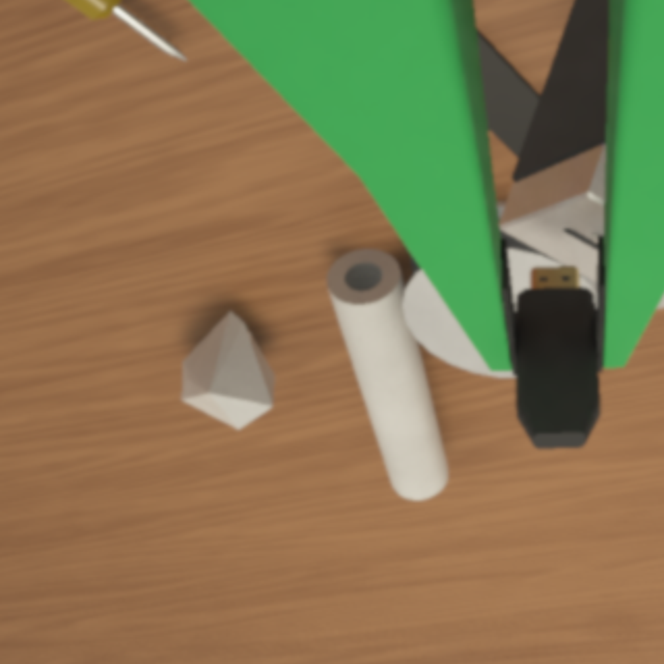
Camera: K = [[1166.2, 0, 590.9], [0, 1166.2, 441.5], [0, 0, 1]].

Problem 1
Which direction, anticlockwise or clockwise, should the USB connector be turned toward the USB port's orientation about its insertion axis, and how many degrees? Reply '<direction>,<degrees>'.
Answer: clockwise,37.9

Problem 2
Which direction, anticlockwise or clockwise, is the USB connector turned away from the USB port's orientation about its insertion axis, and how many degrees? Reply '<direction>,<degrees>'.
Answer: anticlockwise,37.9

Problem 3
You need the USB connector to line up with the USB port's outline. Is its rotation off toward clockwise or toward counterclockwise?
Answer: It's off toward counterclockwise.

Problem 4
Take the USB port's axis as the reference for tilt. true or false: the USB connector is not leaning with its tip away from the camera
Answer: false

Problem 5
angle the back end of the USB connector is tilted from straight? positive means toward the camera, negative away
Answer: +28.9°

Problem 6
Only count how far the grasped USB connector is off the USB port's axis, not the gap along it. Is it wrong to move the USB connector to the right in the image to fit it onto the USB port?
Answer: No

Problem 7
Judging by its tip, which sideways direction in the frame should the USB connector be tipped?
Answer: Right

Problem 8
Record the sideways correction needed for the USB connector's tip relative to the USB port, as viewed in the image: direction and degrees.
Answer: Right, 14.0°

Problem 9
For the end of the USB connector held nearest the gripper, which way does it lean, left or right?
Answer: right
